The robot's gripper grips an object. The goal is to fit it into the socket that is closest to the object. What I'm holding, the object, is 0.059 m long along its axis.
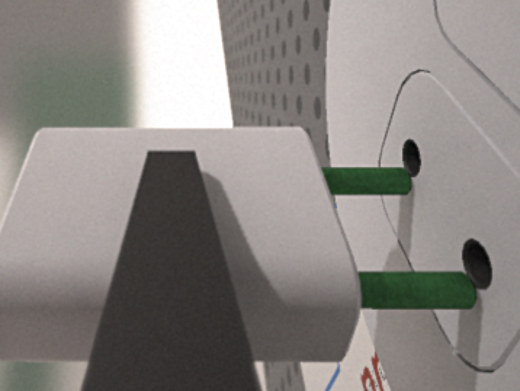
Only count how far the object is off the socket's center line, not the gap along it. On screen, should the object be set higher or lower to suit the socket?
higher
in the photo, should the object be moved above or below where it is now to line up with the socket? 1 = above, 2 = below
1
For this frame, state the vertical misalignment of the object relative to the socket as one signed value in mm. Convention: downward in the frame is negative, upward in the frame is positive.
-3 mm
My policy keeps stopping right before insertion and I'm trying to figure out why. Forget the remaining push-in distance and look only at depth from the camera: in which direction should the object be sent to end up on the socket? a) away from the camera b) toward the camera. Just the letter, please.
b
